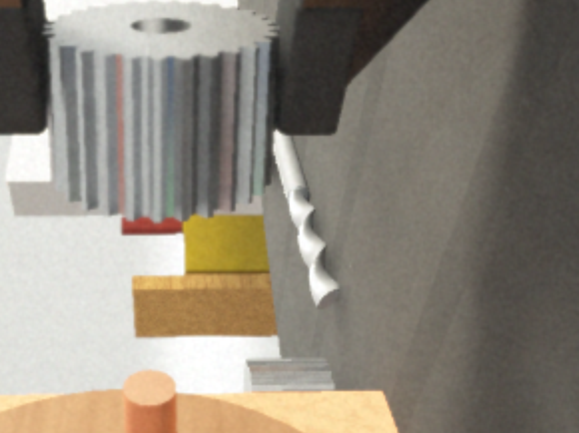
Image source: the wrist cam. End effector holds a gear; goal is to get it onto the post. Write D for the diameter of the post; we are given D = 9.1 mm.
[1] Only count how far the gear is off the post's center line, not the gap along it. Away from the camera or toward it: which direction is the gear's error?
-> Away from the camera.

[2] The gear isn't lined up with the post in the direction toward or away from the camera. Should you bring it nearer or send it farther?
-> Nearer

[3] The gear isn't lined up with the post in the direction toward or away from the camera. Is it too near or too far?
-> Too far

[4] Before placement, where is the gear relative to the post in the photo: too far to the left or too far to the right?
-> It's too far to the right.

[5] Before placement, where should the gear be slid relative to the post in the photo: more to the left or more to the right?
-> It should be slid more to the left.

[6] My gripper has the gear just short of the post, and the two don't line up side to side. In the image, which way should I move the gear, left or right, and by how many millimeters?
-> Left, 2.5 mm
